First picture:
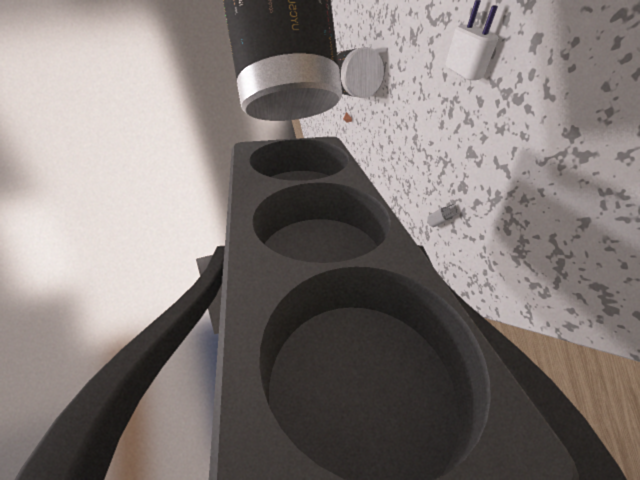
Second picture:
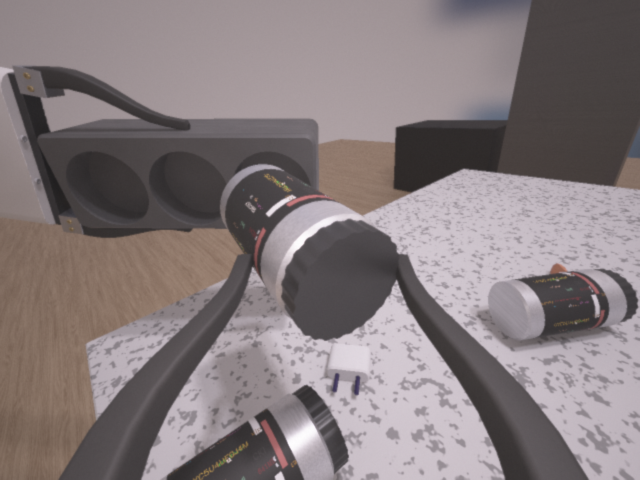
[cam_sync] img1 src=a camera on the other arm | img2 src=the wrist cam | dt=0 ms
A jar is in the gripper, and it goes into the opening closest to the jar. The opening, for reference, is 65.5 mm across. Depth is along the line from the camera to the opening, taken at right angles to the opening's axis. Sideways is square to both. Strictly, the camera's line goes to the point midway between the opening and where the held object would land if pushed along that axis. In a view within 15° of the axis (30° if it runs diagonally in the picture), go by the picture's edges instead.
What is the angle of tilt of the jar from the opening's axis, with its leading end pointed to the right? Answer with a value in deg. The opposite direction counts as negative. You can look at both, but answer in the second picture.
-27
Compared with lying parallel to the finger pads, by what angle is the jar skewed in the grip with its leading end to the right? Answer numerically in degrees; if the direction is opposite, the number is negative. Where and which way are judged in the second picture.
-31
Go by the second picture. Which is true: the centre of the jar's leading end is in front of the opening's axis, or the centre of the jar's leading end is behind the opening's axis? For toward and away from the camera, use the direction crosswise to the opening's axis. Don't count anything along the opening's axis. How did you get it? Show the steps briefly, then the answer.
The second picture: leading end at (261, 204), opening at (272, 191)
The first picture: leading end at (292, 106), opening at (299, 157)
Let g be the gap along the axis, d the offset away from the second picture's camera, and s the offset to the right in the second picture
s ≈ -3.5 mm
In the second picture it looks 11.8 mm out along the axis: 0.42 g + 0.91 d + 0.02 s = 11.8
In the first picture it looks 28.2 mm out along the axis: 0.92 g - 0.13 d + 0.37 s = 28.2
Solving: g = 31.8 mm, d = -1.6 mm
Answer: in front
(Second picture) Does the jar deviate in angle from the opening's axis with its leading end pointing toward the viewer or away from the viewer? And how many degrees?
18 degrees away
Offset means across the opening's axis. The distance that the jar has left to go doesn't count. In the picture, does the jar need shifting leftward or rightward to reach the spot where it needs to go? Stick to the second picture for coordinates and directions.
It needs shifting rightward.
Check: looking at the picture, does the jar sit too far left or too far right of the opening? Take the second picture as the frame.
Too far left
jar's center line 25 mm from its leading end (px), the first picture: (286, 61)
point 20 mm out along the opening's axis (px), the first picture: (298, 126)
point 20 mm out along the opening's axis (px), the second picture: (267, 201)
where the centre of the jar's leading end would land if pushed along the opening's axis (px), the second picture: (268, 187)
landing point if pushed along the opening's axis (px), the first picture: (295, 159)
